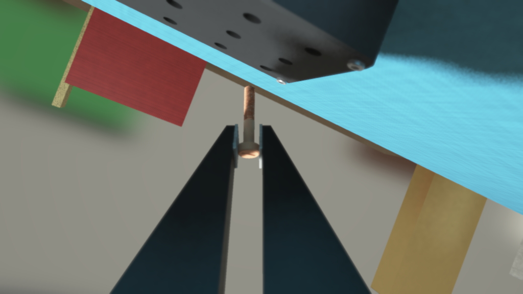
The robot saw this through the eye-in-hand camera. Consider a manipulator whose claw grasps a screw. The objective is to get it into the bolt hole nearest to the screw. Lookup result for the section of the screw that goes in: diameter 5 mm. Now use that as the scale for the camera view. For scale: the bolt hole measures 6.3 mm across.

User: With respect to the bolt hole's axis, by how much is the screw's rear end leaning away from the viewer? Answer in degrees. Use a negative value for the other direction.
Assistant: -26

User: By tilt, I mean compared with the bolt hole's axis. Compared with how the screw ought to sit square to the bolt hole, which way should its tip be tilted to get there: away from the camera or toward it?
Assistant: Toward it

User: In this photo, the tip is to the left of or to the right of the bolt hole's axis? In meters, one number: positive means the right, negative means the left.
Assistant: -0.0036

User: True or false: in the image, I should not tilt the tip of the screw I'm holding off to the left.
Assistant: True

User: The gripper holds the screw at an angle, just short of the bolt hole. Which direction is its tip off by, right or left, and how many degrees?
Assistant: Left, 17 degrees

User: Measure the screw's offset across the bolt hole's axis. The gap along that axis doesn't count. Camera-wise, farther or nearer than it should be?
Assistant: Nearer

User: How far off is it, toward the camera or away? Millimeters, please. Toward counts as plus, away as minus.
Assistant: +3.5 mm
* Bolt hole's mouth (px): (265, 68)
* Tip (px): (249, 88)
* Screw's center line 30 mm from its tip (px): (248, 146)
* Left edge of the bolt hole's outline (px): (259, 65)
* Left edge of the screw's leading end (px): (244, 87)
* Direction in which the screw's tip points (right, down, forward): [0.00, -0.91, 0.41]
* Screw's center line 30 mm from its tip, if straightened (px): (226, 147)
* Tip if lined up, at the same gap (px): (256, 92)
